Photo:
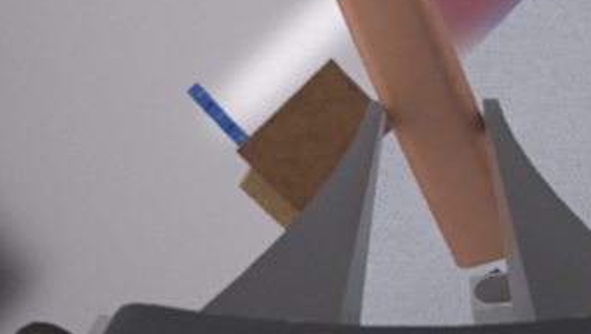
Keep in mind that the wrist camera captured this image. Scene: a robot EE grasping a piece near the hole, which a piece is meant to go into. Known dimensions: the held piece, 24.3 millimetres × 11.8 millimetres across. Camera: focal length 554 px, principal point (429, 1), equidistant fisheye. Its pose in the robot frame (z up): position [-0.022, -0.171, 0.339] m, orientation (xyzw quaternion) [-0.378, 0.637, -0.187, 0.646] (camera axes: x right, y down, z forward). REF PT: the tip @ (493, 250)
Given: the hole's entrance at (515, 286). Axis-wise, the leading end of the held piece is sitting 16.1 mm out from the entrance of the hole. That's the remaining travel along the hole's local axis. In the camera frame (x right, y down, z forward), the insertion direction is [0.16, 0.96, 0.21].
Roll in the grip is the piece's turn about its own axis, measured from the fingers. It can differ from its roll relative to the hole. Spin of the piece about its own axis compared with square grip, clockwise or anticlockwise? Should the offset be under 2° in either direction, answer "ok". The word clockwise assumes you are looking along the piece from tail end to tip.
clockwise
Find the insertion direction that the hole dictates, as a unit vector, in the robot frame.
[-0.01, 0.56, -0.83]
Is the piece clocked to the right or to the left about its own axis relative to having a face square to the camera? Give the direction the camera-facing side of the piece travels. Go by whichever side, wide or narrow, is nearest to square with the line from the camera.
left
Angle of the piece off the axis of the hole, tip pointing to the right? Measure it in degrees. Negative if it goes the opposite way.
13.6
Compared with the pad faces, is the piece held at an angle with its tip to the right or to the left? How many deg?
right, 21.3°
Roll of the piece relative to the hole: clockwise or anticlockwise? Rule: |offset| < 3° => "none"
clockwise
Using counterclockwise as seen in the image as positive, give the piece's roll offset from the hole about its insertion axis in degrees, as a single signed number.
-5.2
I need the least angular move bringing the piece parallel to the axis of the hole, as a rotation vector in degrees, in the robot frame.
[14, -3, -2]
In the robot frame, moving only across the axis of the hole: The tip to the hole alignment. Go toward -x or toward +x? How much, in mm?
+x, 0.8 mm
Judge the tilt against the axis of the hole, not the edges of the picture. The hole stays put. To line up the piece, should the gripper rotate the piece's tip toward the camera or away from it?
Rotate the tip 5.3° away from the camera.
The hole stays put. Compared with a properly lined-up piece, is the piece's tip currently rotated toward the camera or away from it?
The tip is rotated 5.3° toward the camera.
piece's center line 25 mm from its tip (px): (463, 182)
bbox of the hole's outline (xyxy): [474, 269, 556, 303]
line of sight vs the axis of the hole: 47.3°
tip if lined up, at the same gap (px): (511, 247)
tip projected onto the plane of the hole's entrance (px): (498, 289)
